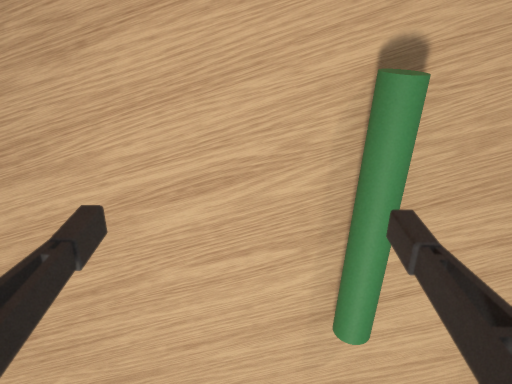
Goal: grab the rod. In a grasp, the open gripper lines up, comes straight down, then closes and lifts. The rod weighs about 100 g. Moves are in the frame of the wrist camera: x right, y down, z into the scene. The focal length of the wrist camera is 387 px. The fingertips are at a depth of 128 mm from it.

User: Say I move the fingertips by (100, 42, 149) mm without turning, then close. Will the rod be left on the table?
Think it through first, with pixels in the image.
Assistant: Open fingertips: (327, 263) and (457, 264)
Their height above the table: 4 mm
Way in: clear.
The fingers overlap it by 23 mm from their tips.
Width at the pads: 27 mm
Once gripped, the pads press on it head-on.
Weight: about 100 g
Center of mass: (373, 221), 40 mm horizontally from the middle of where it's gripped
The pads can hold that.
Answer: No.
